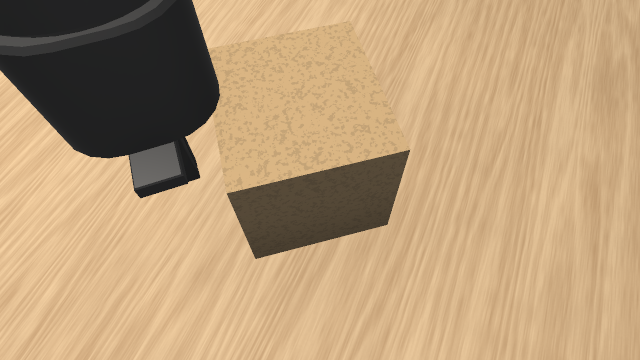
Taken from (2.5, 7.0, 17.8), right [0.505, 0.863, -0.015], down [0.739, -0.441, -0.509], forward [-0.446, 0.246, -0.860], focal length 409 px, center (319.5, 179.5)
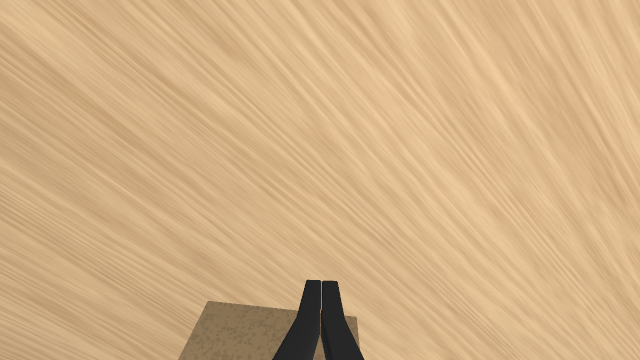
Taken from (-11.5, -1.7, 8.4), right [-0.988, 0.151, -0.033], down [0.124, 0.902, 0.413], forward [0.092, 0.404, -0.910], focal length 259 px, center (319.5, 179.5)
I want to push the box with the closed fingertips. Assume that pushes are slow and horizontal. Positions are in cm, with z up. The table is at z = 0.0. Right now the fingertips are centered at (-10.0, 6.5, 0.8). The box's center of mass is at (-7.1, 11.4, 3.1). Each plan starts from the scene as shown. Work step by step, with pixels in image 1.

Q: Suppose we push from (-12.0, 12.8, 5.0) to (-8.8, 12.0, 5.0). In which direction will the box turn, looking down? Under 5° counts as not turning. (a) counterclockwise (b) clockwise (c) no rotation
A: Center of mass: (301, 143)
Path: (275, 32) to (291, 82)
Looking along the push, its line passes 0.1 cm left of the center of mass.
That leaves almost no lever to turn it.
Answer: c

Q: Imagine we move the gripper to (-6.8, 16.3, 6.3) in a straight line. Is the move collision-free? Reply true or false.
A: Path of the gripper's tip: (188, 171) to (408, 48)
Height above the table: 0.8 cm to 6.3 cm
After 1.8 cm, a finger hits the box at (214, 114).
Answer: false
